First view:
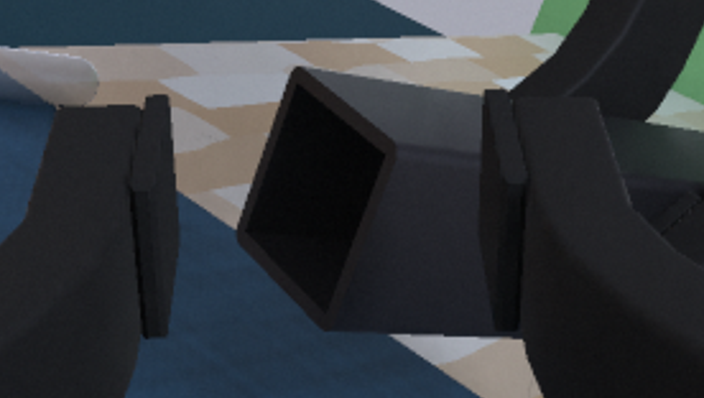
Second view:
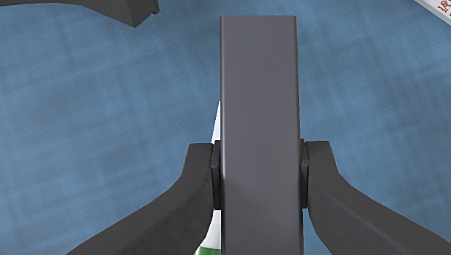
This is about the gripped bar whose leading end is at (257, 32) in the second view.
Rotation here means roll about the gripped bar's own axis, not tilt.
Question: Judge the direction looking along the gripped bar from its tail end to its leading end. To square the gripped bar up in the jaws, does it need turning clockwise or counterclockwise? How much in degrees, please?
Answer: 2° counterclockwise
